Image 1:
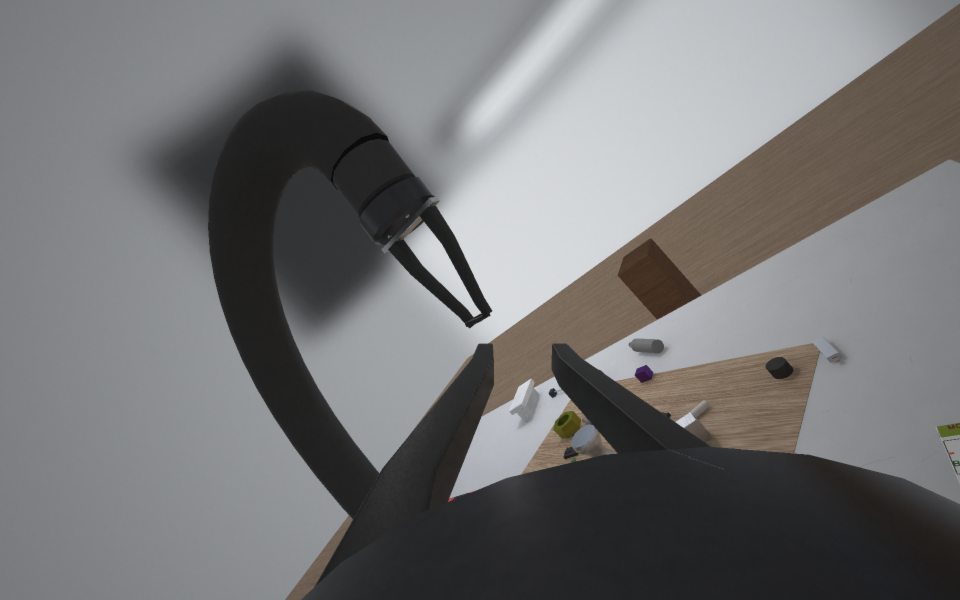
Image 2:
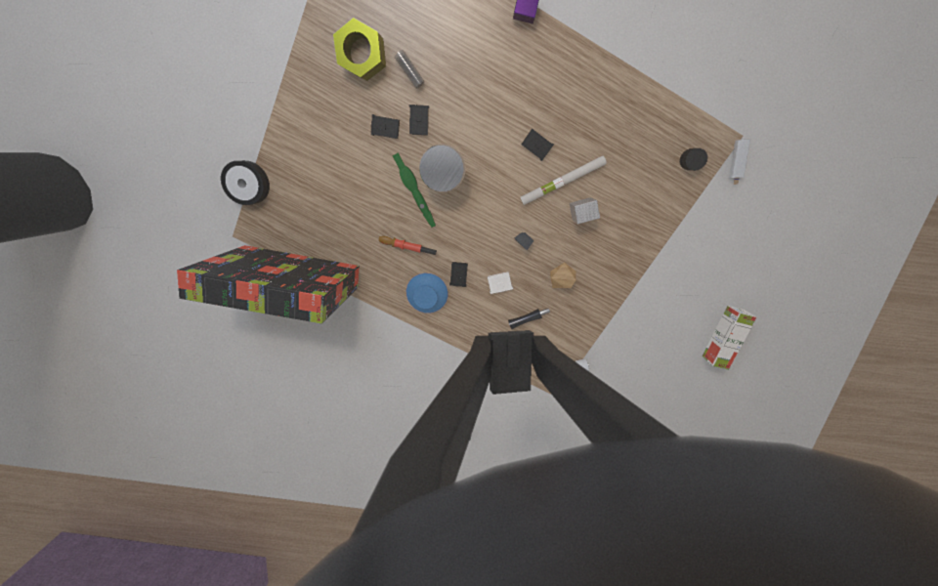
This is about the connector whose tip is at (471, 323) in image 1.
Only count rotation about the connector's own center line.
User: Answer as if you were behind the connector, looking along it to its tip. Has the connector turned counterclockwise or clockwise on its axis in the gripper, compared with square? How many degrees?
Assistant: 14° counterclockwise
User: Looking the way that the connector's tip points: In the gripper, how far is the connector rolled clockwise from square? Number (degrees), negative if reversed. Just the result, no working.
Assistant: -14
